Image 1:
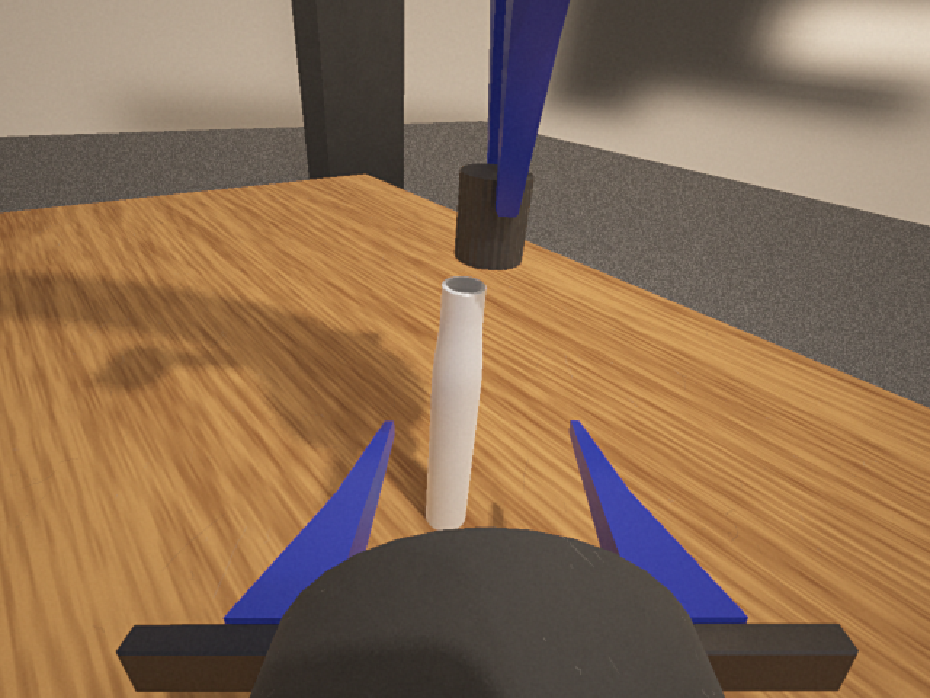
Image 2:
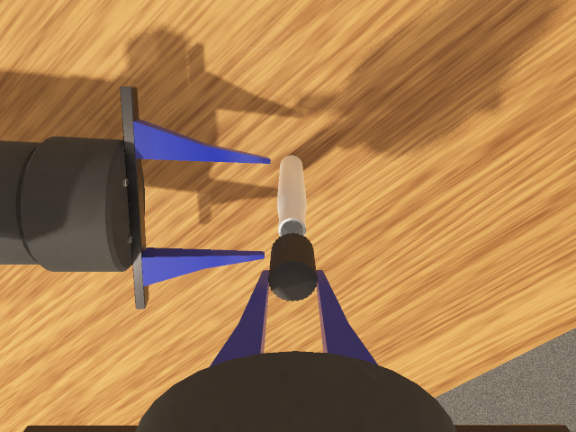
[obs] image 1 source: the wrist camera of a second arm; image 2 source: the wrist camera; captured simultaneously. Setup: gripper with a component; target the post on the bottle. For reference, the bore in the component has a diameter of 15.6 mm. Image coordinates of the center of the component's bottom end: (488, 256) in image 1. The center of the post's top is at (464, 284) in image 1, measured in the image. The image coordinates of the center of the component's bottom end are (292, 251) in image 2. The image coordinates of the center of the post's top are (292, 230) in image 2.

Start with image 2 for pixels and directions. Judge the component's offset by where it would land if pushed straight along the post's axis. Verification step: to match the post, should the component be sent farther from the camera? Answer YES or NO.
NO
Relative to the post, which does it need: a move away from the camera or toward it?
toward
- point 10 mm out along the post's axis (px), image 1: (466, 254)
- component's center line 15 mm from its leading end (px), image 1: (493, 207)
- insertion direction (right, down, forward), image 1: [-0.09, 0.84, 0.54]
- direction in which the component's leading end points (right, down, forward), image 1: [-0.09, 0.84, 0.54]
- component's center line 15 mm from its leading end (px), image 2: (292, 268)
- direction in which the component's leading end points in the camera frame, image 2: [0.00, -0.42, 0.91]
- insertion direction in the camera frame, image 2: [0.00, -0.42, 0.91]
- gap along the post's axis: 9.7 mm
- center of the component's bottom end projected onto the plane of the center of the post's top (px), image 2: (292, 242)
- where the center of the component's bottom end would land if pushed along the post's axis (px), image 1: (485, 285)
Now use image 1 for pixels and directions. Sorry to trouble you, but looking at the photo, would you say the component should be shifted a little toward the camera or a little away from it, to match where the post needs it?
toward
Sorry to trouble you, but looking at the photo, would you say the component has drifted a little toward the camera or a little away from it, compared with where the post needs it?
away
